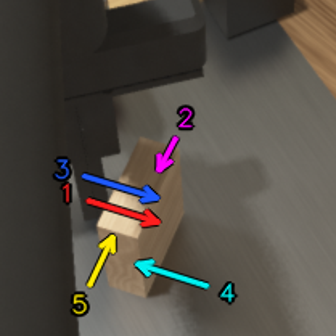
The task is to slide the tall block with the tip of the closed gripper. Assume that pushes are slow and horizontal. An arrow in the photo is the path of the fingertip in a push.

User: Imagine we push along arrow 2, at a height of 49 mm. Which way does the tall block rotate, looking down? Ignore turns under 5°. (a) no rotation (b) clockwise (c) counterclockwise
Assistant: a
